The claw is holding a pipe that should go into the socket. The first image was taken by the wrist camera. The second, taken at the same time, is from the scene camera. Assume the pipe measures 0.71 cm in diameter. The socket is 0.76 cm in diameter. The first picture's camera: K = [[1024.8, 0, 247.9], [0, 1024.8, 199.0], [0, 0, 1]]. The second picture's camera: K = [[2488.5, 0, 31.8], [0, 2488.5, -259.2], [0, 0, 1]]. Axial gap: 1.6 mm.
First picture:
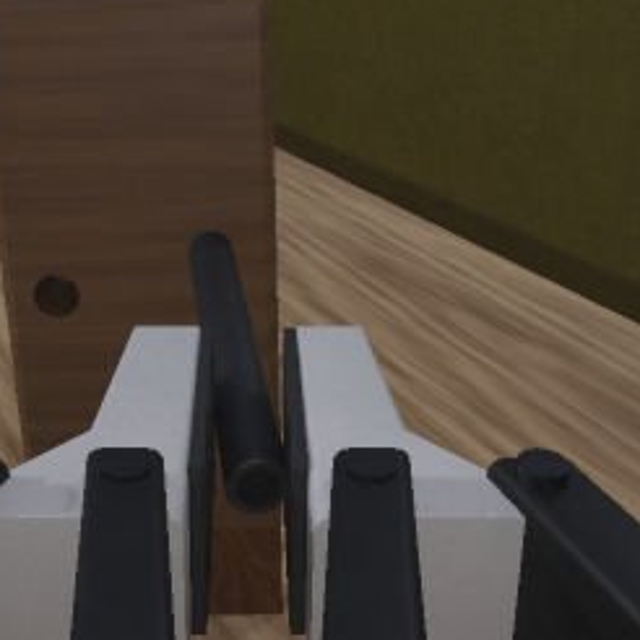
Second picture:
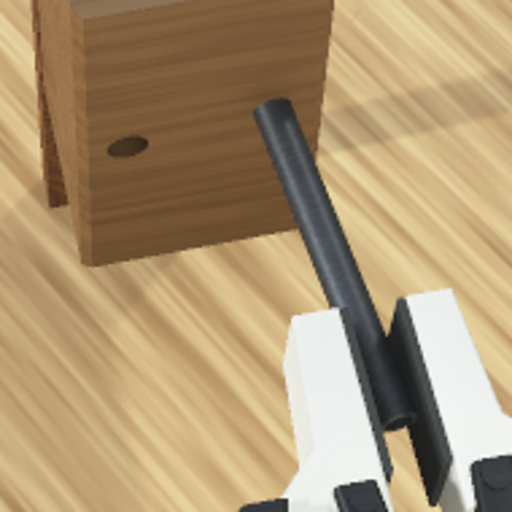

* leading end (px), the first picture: (210,251)
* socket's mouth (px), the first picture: (56,296)
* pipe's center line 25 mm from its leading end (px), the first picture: (225,327)
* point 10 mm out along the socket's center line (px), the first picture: (45,323)
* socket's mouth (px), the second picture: (127,147)
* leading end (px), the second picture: (271,108)
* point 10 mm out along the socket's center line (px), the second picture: (139,196)
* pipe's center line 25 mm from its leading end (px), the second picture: (322,233)
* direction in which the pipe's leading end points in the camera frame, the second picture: [-0.30, -0.78, 0.55]
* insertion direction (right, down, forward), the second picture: [-0.18, -0.78, 0.60]
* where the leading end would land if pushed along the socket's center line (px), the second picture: (269,100)
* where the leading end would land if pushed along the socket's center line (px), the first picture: (210,247)
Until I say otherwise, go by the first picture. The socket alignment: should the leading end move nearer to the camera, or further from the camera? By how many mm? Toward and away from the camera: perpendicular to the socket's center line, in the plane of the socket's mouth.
15.2 mm further
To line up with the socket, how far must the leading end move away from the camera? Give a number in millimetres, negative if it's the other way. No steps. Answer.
15.2
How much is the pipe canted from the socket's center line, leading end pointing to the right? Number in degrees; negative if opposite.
-7
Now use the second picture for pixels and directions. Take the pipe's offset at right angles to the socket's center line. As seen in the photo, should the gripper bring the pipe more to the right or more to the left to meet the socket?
It should bring it more to the left.
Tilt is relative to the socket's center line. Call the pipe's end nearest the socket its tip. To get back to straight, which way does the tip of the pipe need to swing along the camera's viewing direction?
Away from the camera
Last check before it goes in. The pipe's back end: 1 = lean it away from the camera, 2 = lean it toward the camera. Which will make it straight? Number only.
2
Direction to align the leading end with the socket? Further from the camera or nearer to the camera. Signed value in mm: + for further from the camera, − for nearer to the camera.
4.4
